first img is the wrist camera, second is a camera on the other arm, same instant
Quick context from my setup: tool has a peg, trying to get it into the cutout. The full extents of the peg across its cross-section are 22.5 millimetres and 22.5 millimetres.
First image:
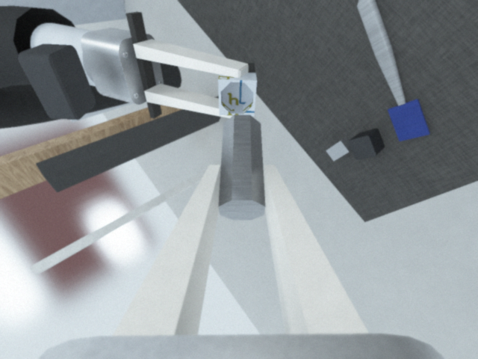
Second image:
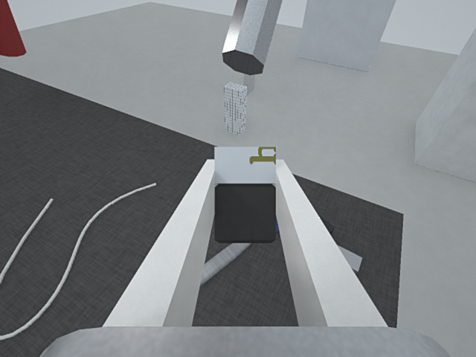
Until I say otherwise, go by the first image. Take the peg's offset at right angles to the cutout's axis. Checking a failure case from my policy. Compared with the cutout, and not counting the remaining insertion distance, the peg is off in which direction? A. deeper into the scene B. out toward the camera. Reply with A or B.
B

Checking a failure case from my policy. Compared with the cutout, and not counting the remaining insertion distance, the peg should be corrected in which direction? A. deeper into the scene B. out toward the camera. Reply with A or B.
A

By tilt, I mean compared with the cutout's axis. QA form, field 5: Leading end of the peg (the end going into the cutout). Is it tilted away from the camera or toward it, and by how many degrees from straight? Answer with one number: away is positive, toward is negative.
-16°

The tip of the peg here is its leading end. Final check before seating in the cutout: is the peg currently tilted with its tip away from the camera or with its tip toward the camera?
It is tilted with its tip 16° toward the camera.

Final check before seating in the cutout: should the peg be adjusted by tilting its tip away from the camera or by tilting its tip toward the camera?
It should be adjusted by tilting its tip 16° away from the camera.

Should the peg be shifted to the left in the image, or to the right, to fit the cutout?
It should be shifted to the left.

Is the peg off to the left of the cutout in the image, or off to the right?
It's off to the right.

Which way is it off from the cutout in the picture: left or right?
Right
